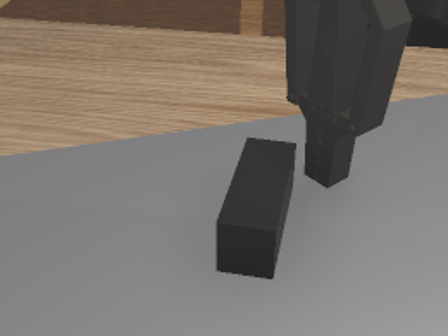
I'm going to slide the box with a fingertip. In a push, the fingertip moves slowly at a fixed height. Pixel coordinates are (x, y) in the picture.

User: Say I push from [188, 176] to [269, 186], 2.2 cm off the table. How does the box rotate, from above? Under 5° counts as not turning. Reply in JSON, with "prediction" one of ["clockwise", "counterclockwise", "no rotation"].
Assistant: {"prediction": "clockwise"}
